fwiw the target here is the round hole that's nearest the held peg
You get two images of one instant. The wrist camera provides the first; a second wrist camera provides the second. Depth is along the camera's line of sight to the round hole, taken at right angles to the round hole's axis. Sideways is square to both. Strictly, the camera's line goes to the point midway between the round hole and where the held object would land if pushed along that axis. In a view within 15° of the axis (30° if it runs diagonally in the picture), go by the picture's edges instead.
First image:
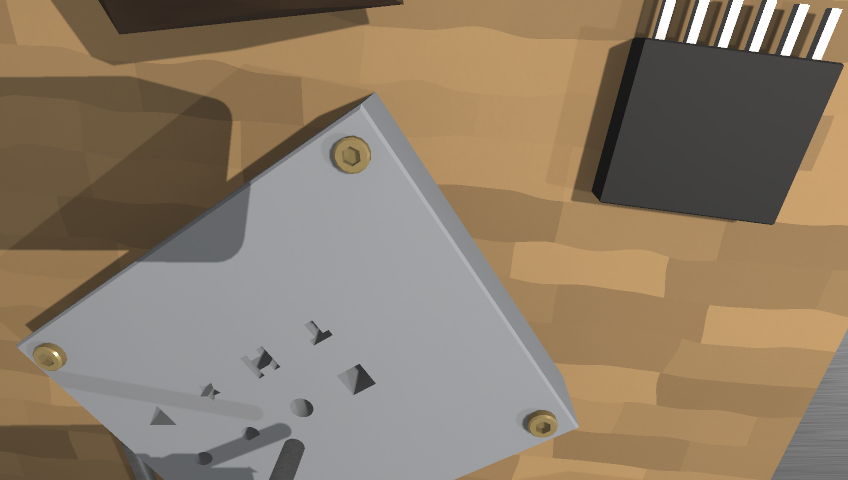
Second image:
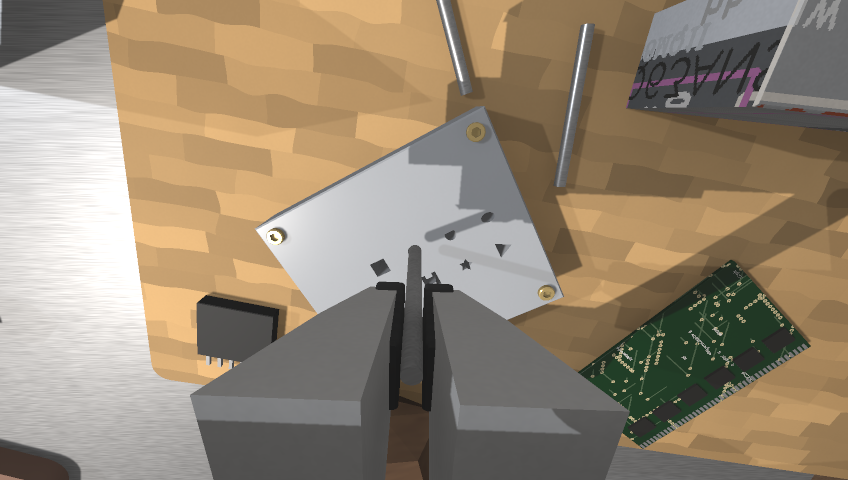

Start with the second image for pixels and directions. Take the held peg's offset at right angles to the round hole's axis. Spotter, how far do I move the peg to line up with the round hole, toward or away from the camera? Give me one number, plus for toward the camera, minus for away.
-3.5 mm
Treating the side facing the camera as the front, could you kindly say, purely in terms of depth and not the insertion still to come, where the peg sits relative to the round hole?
In front of it
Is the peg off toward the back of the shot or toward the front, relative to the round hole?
Toward the front
